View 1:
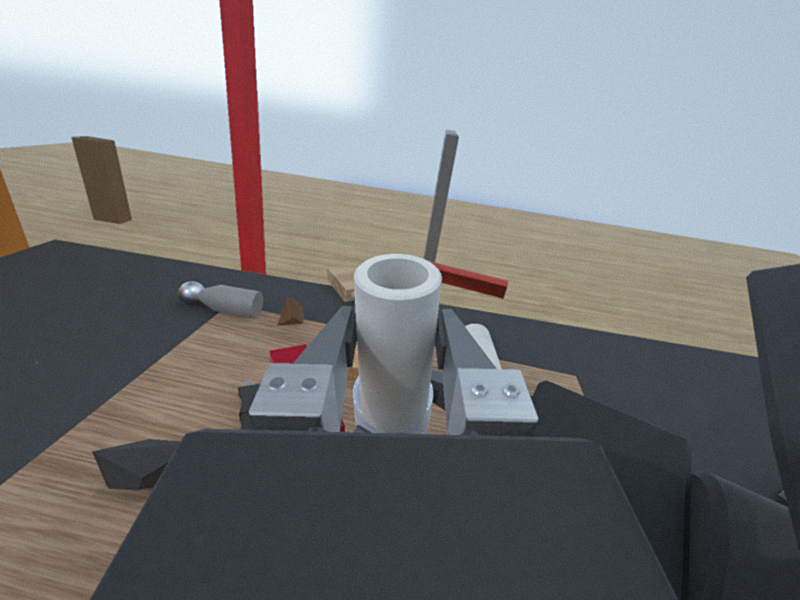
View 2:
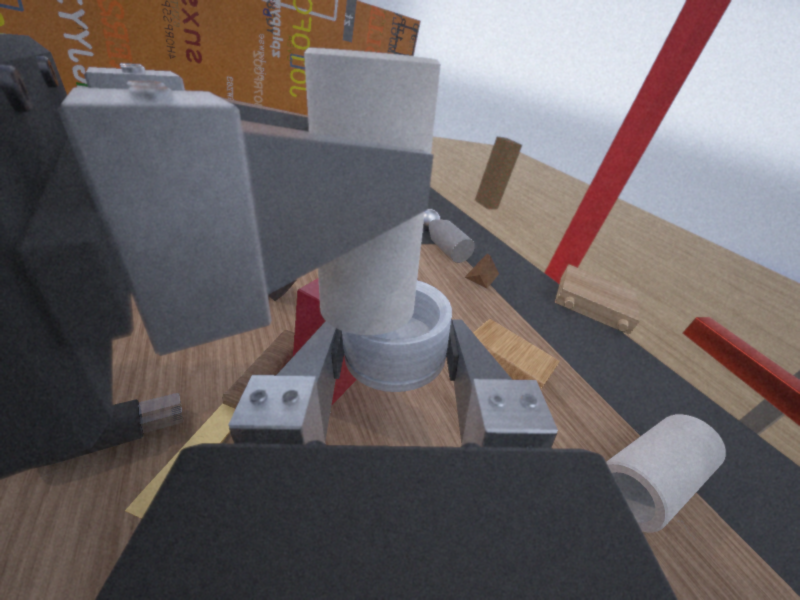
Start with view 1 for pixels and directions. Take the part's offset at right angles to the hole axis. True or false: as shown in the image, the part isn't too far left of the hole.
True
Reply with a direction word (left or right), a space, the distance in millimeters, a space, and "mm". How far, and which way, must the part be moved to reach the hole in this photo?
left 0.7 mm
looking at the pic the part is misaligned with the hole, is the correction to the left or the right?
to the left
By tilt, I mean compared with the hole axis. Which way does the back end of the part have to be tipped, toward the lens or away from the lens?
Toward the lens
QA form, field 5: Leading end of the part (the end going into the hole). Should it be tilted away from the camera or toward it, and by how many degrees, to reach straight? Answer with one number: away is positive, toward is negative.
3°
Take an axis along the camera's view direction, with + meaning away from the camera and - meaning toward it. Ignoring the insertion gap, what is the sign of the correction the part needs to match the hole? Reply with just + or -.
+
